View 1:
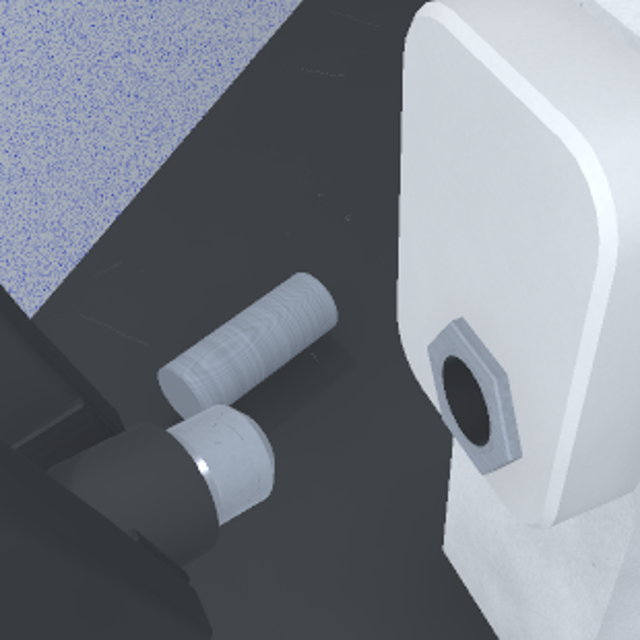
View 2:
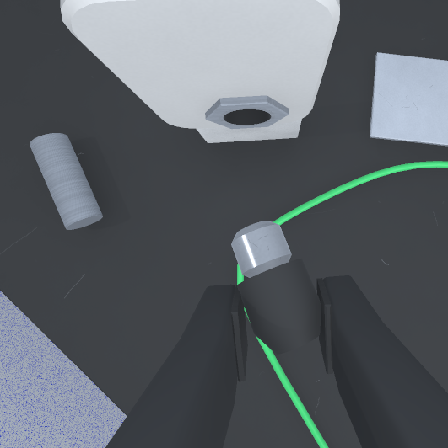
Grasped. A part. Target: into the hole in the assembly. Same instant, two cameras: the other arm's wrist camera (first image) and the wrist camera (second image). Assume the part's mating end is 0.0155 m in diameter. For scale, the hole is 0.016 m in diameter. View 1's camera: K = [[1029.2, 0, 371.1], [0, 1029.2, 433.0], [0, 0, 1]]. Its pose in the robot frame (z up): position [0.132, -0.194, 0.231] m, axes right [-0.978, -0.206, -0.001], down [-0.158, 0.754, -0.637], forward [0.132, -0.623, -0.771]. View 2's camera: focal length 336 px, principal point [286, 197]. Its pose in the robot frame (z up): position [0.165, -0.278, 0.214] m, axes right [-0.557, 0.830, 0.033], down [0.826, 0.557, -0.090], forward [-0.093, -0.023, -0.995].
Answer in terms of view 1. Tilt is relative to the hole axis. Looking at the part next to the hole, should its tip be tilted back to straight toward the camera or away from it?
Its tip should be tilted back toward the camera.

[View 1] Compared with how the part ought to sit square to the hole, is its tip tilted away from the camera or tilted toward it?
Away from the camera

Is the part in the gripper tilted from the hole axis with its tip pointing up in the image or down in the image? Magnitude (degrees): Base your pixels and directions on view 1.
up, 8°

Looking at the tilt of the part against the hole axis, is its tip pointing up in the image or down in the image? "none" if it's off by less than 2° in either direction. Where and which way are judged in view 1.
up

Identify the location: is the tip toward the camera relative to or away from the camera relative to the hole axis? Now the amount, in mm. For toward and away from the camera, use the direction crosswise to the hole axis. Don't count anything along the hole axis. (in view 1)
toward, 7 mm

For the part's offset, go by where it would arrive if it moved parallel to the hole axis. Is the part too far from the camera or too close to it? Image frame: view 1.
Too close to the camera, by 7 mm.
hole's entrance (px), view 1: [465, 401]
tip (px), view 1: [250, 446]
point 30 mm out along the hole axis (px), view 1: [298, 464]
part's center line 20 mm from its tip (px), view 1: [137, 507]
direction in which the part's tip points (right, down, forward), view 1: [0.71, -0.41, 0.58]
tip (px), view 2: [253, 228]
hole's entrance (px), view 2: [247, 117]
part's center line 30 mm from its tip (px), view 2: [291, 326]
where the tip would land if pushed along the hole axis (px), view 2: [245, 108]
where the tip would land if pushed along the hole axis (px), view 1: [470, 365]
